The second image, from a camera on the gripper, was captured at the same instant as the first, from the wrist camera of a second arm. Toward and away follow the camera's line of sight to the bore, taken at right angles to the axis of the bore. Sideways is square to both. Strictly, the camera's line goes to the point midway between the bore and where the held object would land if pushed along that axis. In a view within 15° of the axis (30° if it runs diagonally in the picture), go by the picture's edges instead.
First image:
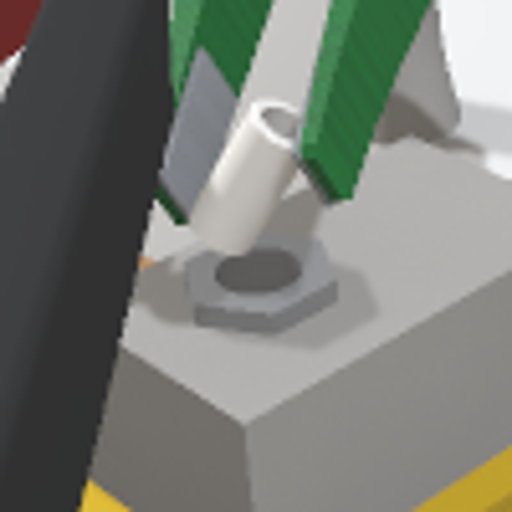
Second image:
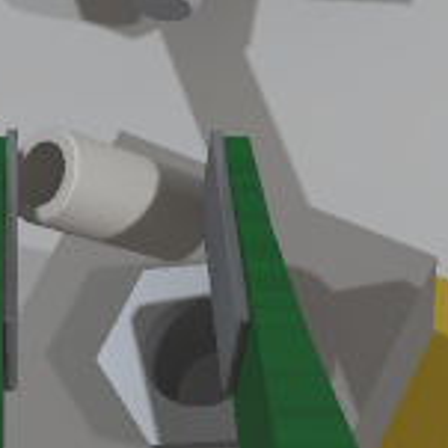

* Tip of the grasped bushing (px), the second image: (176, 216)
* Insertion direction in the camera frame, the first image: [0.05, 0.90, 0.42]
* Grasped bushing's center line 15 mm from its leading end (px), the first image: (275, 139)

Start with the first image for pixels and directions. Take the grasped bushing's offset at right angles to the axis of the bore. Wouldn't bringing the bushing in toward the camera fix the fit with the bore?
No

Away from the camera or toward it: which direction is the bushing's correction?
Away from the camera.
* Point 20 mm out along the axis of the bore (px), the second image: (163, 290)
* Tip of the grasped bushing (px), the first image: (220, 229)
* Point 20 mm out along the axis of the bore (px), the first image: (245, 131)

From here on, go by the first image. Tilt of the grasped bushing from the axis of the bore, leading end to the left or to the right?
Left

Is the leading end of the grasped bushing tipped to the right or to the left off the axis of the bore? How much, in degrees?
Left, 30 degrees
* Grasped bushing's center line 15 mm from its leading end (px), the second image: (62, 180)
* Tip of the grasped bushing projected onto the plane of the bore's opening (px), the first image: (229, 312)
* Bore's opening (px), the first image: (259, 270)
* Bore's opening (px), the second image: (199, 351)
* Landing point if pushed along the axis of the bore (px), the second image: (195, 257)

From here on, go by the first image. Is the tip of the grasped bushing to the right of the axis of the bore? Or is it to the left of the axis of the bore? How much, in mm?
Left, 4.2 mm

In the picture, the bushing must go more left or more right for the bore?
More right
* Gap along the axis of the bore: 11.8 mm

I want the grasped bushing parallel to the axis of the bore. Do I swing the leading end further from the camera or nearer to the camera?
Nearer

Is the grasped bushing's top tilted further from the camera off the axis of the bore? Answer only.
No

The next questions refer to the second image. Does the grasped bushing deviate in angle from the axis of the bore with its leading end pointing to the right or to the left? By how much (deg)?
Right, 30 degrees

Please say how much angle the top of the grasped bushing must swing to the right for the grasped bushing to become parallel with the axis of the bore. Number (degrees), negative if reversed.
30
